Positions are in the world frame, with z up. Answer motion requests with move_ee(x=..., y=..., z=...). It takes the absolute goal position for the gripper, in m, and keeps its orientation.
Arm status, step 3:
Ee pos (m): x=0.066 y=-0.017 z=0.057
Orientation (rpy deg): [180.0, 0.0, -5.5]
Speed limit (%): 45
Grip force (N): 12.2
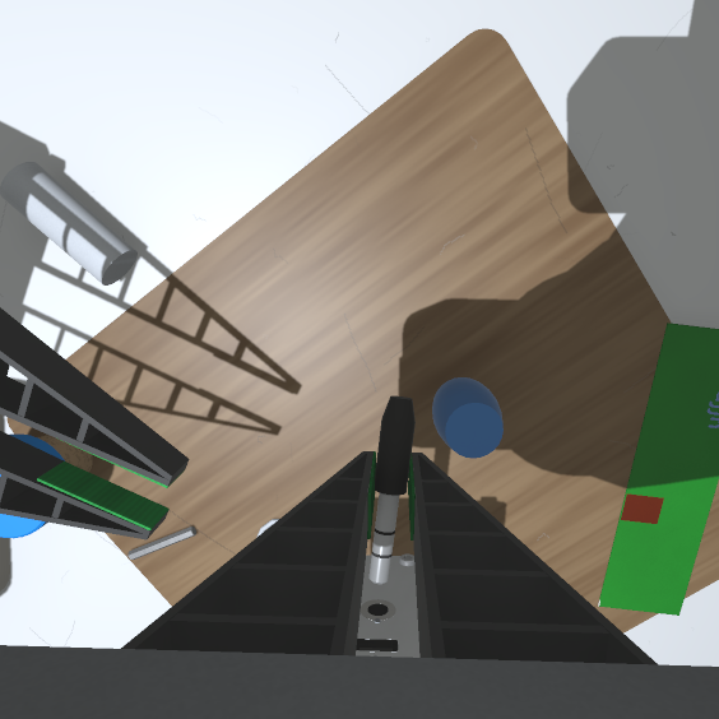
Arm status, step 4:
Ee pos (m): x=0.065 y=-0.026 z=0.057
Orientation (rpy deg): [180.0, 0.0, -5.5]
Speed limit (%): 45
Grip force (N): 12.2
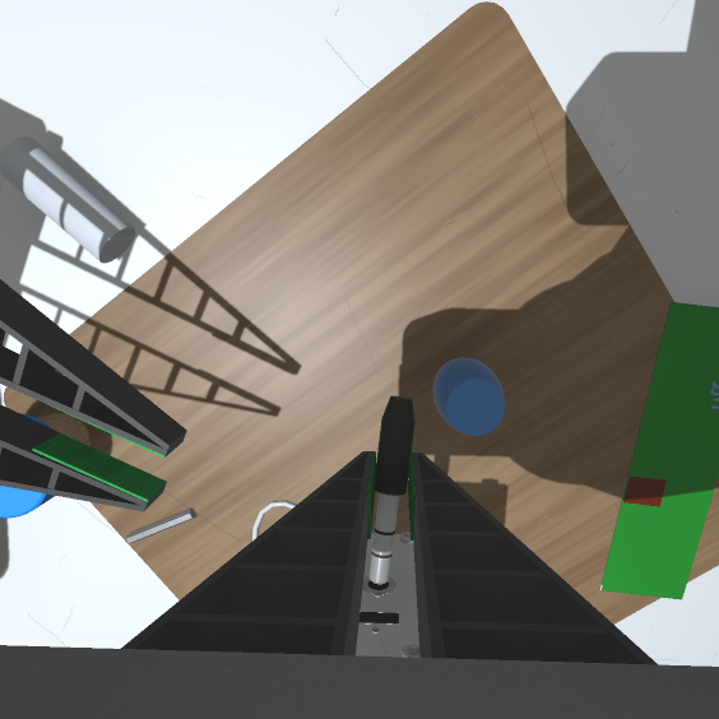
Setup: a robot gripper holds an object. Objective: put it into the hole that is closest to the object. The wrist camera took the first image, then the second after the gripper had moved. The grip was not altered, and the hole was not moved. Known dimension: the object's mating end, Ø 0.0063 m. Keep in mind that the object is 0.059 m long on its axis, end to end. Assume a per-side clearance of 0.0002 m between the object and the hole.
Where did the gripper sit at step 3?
x=0.066 y=-0.017 z=0.057
